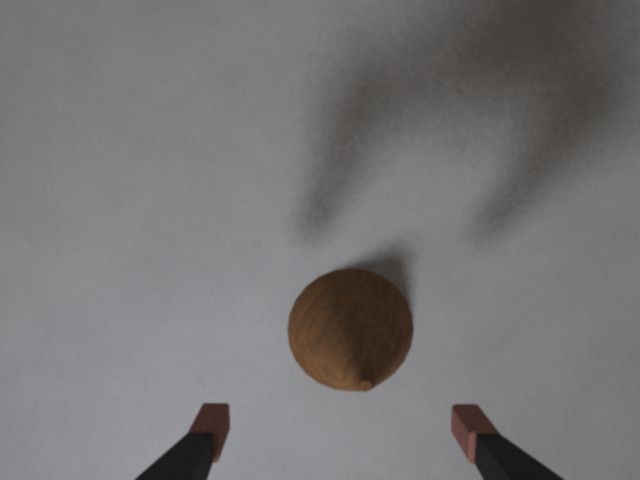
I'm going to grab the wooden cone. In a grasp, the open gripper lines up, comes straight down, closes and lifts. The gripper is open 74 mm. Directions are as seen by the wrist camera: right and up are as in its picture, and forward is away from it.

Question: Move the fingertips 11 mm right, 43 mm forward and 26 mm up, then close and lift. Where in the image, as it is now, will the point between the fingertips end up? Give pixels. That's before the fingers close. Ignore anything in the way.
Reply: (362, 316)

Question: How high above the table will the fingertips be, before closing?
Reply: 40 mm

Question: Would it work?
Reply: No

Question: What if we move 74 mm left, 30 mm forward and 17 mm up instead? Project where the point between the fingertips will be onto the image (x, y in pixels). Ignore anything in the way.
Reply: (154, 345)
